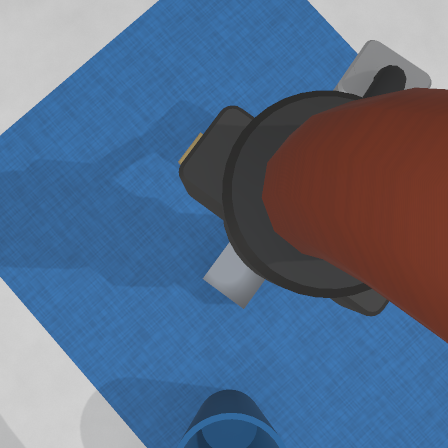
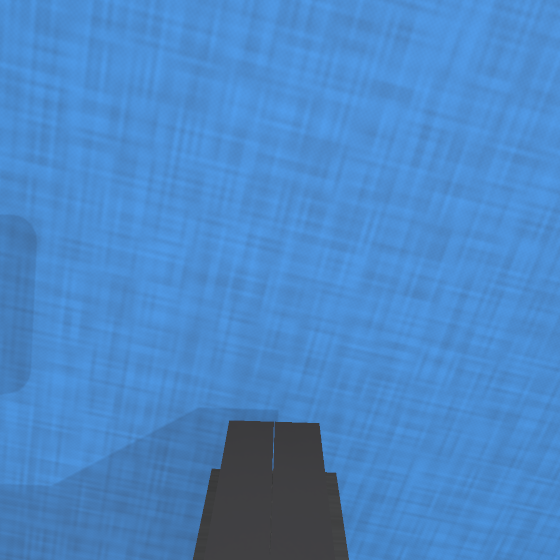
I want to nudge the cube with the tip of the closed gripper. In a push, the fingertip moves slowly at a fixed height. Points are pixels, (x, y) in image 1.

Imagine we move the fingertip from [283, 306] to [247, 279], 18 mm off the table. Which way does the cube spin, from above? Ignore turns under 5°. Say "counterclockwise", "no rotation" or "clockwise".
no rotation
